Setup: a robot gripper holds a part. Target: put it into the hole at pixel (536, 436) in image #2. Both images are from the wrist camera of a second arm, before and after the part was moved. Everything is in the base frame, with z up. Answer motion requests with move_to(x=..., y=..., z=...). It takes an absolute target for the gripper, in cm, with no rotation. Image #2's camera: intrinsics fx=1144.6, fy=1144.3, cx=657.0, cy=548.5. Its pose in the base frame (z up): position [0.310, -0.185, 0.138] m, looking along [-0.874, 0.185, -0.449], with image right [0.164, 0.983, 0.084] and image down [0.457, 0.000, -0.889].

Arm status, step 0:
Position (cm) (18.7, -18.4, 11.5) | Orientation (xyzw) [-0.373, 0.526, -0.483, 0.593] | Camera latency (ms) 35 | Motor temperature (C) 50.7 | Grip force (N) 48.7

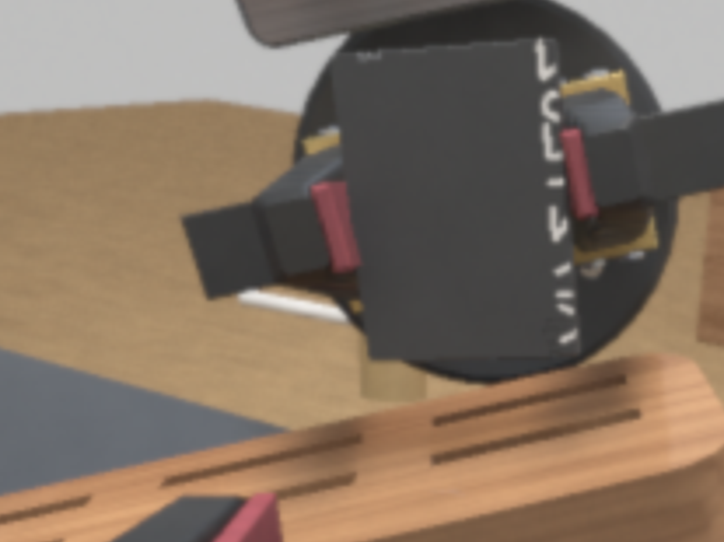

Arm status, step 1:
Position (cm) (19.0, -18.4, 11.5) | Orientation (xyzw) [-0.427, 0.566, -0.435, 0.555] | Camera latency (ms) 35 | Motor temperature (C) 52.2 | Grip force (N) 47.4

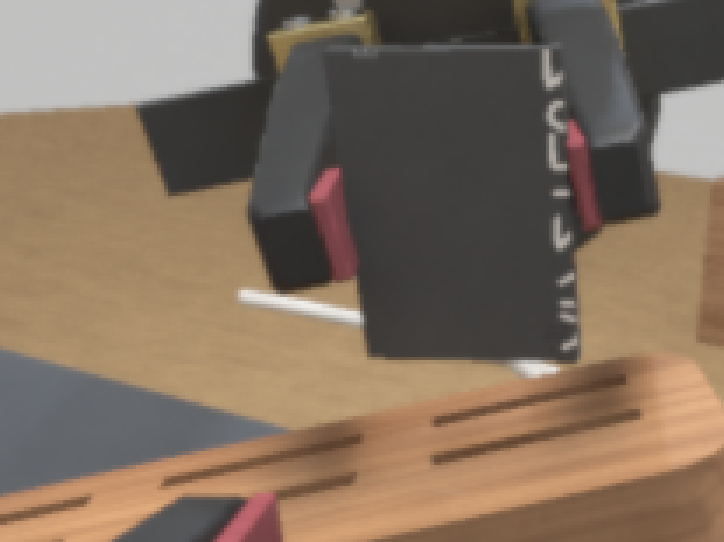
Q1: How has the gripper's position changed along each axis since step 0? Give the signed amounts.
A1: (0.3, 0.0, 0.0)

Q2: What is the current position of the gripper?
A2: (19.0, -18.4, 11.5)

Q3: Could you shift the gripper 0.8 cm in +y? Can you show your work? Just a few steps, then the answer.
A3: Now at (19.0, -18.4, 11.5)
Move by (0.0, 0.8, 0.0)
x: 19.0 + 0.0 = 19.0
y: -18.4 + 0.8 = -17.6
z: 11.5 + 0.0 = 11.5
So: move_to(x=19.0, y=-17.6, z=11.5)

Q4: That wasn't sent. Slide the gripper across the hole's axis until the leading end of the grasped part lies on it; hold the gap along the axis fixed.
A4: move_to(x=18.8, y=-18.0, z=11.6)
